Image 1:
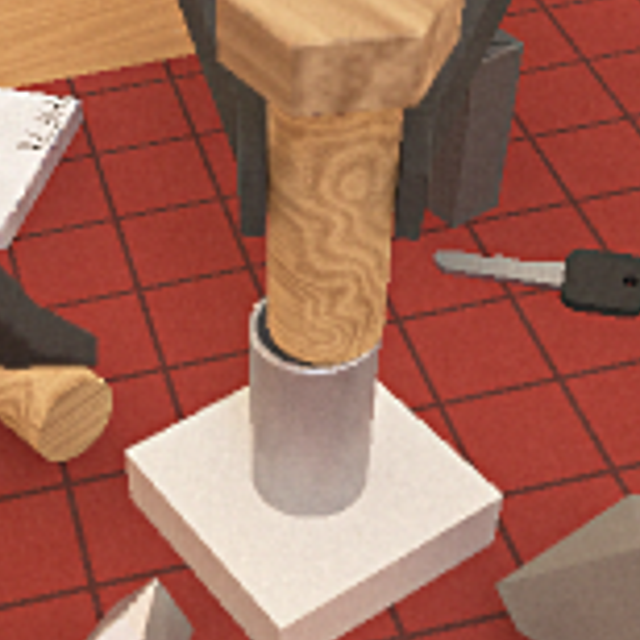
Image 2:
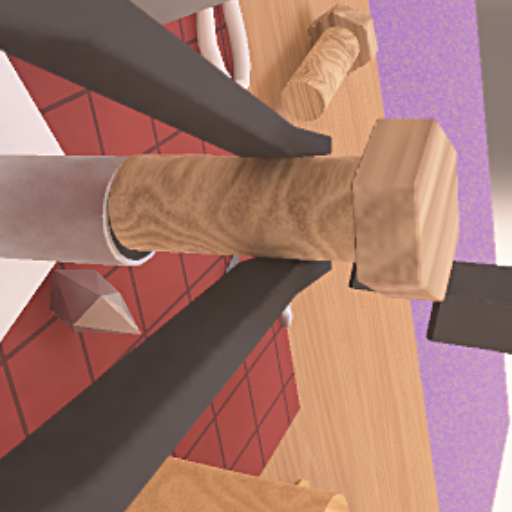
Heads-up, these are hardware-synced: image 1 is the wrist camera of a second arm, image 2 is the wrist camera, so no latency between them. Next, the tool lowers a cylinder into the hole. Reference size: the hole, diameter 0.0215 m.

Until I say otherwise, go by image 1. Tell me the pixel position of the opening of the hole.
[314, 324]
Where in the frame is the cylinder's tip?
[325, 323]
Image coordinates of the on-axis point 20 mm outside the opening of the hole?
[317, 239]
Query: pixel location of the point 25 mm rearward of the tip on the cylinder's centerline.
[330, 214]
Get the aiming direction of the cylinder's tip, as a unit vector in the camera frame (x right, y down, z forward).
[0.06, 0.63, 0.78]
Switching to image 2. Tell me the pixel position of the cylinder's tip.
[138, 201]
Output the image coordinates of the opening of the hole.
[139, 211]
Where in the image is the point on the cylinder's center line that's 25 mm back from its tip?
[240, 205]
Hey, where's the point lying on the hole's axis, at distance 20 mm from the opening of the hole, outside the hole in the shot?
[219, 214]
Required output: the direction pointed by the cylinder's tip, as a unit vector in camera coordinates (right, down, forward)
[-0.95, -0.01, 0.32]
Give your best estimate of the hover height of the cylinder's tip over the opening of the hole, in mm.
0
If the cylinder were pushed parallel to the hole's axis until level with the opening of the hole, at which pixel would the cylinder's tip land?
[138, 201]
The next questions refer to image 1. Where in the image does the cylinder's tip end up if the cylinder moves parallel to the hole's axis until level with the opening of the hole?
[325, 323]
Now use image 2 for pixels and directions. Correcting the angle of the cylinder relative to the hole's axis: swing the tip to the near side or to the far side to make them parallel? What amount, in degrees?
0°
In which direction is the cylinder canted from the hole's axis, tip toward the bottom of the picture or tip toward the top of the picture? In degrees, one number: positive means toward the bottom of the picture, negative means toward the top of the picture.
0
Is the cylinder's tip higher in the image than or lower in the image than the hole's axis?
higher
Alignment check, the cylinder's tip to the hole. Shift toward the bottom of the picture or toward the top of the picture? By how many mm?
2 mm down
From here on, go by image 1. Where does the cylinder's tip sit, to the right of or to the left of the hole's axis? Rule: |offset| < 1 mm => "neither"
right
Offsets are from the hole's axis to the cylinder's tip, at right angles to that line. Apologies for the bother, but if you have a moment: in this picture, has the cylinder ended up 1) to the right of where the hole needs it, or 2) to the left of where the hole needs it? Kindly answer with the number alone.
1
